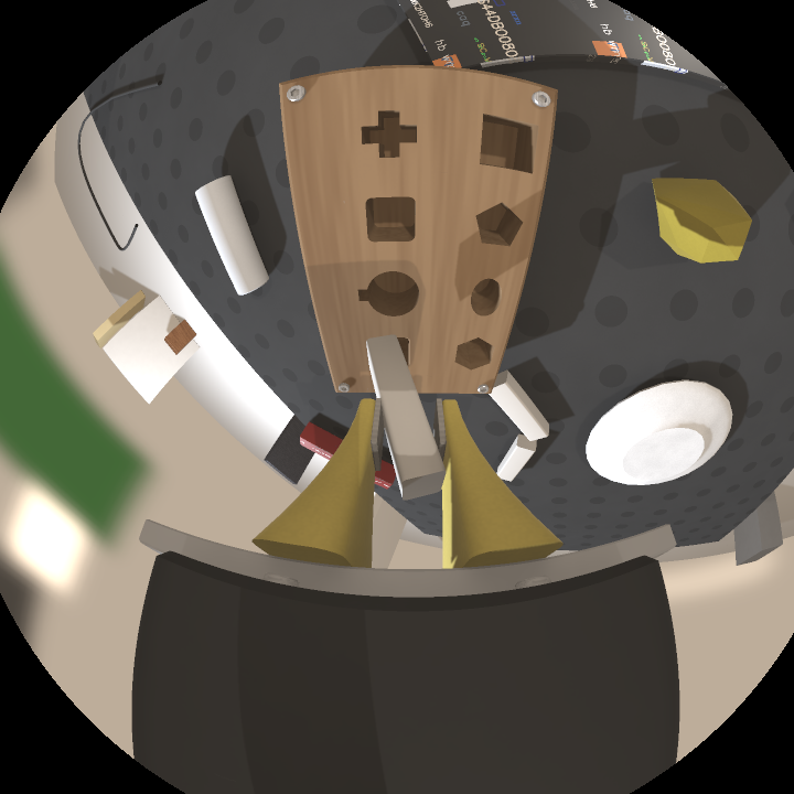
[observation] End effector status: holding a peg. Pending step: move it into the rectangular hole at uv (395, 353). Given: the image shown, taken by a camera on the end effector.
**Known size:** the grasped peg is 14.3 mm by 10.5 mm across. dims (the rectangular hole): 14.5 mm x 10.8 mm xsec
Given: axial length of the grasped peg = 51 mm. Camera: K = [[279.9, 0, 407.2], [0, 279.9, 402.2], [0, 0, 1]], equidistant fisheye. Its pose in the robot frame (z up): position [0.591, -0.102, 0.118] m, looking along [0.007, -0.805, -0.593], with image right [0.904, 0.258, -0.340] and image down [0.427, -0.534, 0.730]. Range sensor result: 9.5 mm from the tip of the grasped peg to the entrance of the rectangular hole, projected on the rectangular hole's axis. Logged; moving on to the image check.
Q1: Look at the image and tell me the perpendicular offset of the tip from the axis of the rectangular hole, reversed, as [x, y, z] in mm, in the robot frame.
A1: [5.8, -7.2, -1.3]
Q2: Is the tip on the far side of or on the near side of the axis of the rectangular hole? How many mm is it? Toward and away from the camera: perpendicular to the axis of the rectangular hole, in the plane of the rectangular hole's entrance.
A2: near side, 8.0 mm
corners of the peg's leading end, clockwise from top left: (365,339), (396,333), (397,364), (369,369)
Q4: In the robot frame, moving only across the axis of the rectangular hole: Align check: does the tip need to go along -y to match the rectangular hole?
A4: yes
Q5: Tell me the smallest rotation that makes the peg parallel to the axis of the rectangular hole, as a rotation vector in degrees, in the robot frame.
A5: [4, -15, 0]
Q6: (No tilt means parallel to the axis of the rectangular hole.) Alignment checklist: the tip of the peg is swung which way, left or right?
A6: left
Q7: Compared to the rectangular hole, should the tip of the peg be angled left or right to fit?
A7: Right.
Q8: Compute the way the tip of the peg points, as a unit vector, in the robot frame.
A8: [-0.54, -0.15, -0.83]
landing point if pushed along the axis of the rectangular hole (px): (384,336)
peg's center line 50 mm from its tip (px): (422,484)
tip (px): (382,352)
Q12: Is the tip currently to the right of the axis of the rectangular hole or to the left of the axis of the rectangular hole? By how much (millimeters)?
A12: left, 4.7 mm
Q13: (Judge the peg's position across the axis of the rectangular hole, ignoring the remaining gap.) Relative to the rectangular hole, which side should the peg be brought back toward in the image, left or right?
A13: Right
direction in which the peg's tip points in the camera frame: [-0.25, -0.76, 0.60]
